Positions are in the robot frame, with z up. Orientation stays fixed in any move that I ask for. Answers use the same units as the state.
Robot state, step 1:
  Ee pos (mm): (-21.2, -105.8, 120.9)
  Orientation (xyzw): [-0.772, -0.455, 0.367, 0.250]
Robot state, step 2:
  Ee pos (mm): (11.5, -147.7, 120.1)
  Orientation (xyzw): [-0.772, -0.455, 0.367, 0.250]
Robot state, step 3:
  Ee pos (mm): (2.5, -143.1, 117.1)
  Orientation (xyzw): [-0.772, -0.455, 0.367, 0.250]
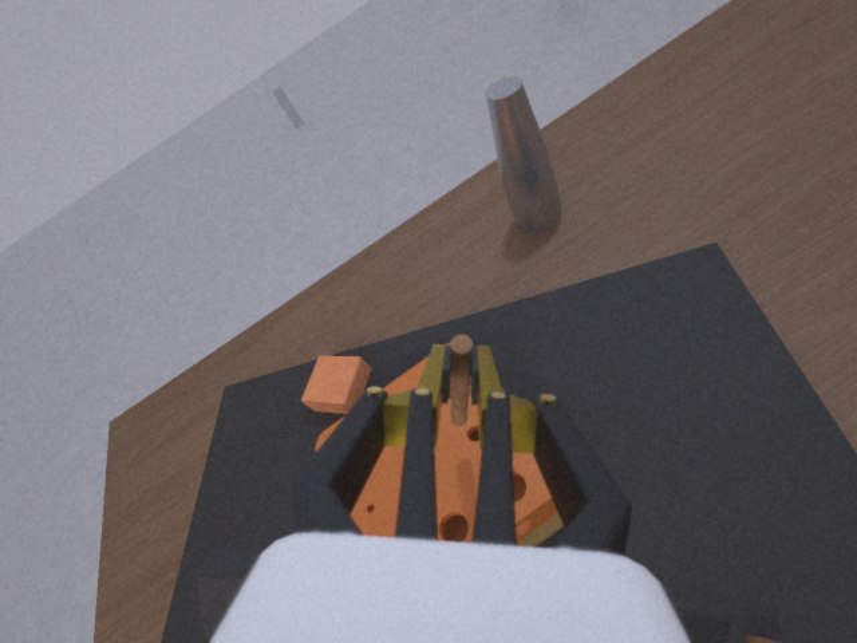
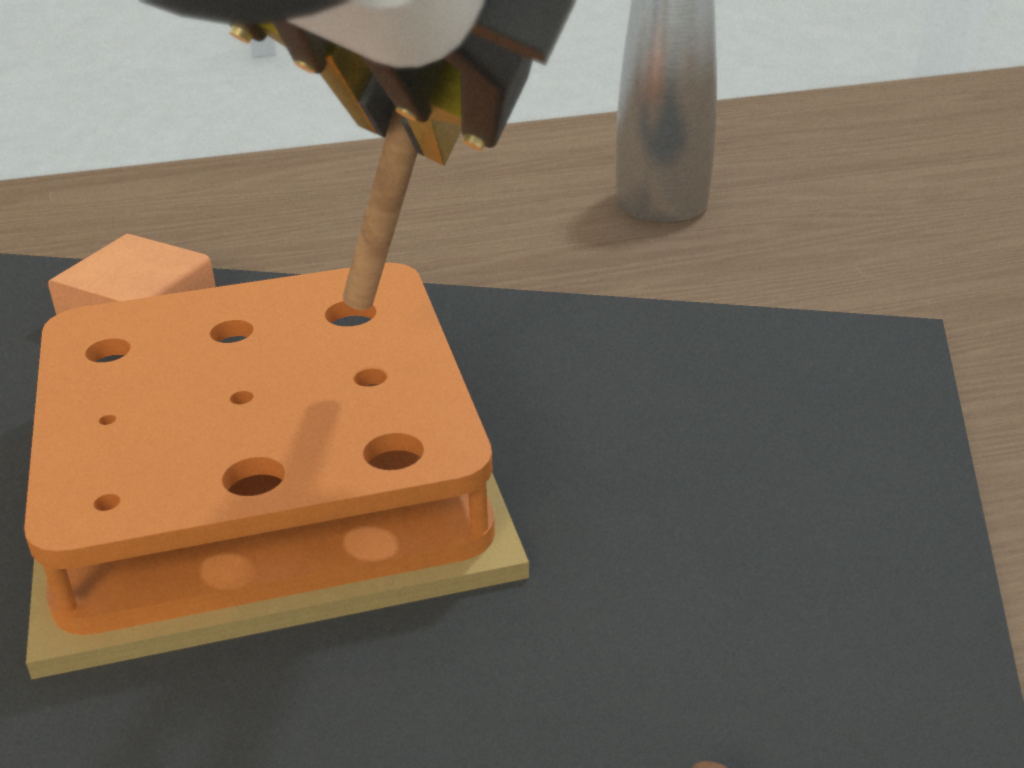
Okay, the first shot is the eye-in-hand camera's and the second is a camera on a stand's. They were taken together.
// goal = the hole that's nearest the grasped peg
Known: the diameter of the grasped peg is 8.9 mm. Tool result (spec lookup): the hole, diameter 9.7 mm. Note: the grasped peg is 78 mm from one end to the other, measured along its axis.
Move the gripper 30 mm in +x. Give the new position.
(32.5, -143.1, 117.1)
